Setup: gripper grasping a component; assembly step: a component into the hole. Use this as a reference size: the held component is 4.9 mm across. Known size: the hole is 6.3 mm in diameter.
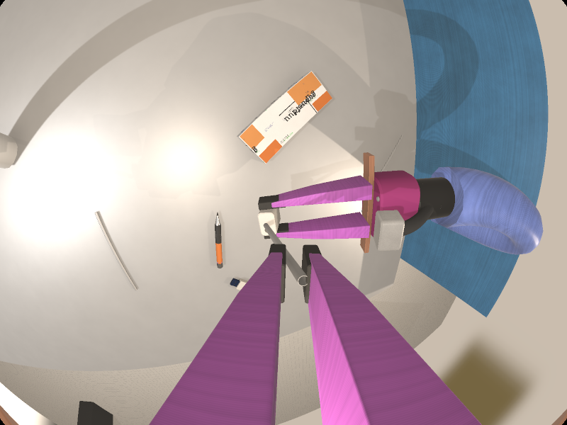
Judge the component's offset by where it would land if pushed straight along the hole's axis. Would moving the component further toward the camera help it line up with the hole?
No

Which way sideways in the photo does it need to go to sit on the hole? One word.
right

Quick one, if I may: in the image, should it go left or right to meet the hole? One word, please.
right

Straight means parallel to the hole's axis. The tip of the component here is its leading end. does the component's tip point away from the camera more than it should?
yes

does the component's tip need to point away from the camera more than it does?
no

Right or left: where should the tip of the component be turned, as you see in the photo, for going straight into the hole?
right

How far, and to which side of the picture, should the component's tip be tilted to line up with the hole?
10° to the right

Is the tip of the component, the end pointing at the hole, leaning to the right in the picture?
No
